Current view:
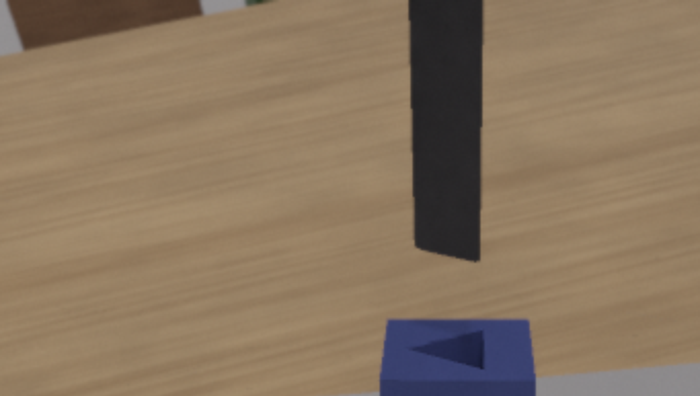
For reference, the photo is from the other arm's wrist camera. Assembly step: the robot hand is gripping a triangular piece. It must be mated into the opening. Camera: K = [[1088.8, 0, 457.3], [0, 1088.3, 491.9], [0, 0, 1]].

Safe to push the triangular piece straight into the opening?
Yes. It's lined up and straight, so push it straight in.
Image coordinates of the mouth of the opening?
[457, 348]
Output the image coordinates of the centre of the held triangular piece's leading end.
[457, 250]
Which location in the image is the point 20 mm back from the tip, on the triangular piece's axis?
[457, 37]
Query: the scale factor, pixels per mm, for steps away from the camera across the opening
4.3
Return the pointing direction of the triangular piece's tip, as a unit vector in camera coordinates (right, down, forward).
[0.00, 0.83, 0.56]
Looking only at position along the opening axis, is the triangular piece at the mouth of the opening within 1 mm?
No
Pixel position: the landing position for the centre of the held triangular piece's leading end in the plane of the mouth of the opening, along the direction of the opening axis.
[457, 348]
